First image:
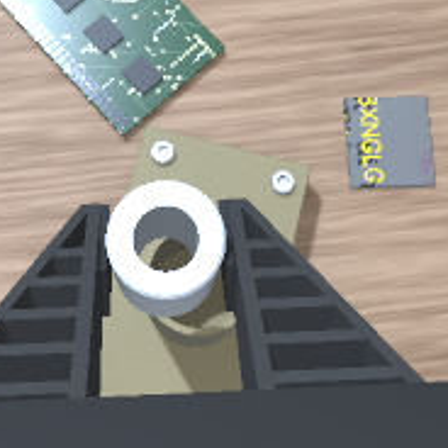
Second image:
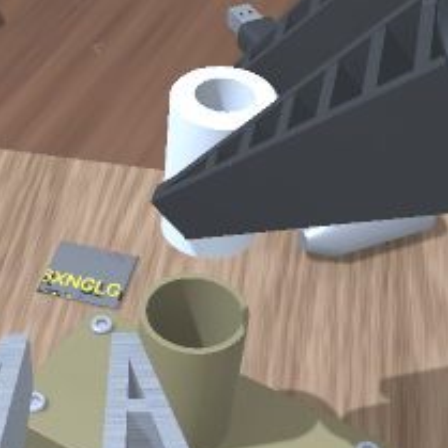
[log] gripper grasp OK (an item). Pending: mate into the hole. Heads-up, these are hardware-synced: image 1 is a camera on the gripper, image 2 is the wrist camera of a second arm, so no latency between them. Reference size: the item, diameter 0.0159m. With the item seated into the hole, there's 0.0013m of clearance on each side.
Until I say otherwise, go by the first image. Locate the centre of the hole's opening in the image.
[199, 276]

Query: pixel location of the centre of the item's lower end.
[165, 265]

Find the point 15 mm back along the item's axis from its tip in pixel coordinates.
[165, 251]

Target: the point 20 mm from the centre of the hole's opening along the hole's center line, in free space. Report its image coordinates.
[202, 260]

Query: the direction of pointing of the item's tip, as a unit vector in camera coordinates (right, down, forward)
[-0.02, 0.28, 0.96]

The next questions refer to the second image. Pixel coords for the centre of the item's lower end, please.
[208, 226]

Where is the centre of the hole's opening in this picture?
[194, 311]

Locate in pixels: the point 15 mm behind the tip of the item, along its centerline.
[217, 153]

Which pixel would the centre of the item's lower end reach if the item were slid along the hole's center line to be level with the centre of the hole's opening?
[195, 336]

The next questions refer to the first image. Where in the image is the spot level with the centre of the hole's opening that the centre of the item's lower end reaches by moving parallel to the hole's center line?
[166, 287]

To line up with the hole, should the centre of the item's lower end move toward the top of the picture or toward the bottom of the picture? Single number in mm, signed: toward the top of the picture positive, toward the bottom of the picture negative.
1.9

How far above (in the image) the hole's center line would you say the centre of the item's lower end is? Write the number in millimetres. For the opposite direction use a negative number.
-1.9

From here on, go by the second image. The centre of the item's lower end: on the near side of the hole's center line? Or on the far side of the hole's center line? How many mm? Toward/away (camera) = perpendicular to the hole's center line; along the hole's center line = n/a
Near side, 6.3 mm

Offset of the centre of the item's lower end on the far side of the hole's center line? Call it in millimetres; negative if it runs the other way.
-6.3
